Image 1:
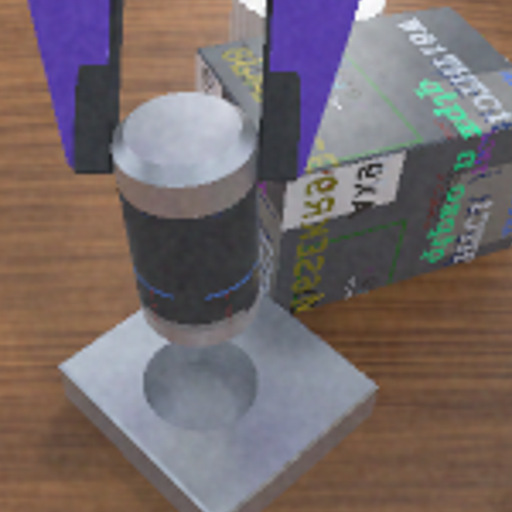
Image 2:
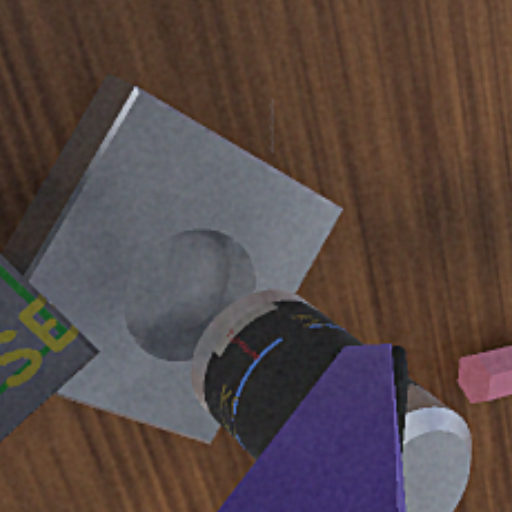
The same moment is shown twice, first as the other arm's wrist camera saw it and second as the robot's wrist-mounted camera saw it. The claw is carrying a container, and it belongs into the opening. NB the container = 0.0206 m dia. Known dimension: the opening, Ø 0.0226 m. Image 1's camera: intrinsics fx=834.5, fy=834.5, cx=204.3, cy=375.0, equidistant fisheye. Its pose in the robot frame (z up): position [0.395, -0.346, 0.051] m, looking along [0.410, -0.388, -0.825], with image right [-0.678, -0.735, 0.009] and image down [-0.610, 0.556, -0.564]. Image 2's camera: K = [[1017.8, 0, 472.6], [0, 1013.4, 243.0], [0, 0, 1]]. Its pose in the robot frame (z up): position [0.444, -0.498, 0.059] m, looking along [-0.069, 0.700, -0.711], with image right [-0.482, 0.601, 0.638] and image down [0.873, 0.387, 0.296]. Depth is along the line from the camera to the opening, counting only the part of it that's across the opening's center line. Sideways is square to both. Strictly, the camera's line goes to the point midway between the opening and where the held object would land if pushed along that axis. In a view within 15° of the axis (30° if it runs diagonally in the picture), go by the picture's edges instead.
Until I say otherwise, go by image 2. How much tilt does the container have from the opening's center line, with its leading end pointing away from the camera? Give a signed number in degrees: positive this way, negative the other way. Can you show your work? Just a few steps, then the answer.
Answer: Leading end at (250, 349)
30 mm back along its center line: (369, 452)
If it were straight, that would be at (367, 438)
The difference has a component of 10.4 px away from the camera
At about 5.62 px/mm, that's 10.4 / 5.62 = 1.9 mm
Its back end leans asin(1.9 / 30) = 4° that way, so its leading end points toward the camera
Final answer: -4
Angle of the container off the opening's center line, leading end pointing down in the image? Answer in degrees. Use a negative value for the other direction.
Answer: -2
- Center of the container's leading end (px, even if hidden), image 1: (201, 305)
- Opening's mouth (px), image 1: (200, 381)
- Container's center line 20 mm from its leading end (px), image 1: (192, 225)
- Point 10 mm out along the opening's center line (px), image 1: (201, 351)
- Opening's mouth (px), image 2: (192, 296)
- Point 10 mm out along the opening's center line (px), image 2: (221, 317)
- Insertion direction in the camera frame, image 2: [-0.64, -0.30, 0.71]
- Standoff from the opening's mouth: 21.6 mm
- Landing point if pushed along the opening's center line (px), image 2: (185, 299)
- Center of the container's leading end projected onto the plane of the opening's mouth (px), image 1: (200, 375)
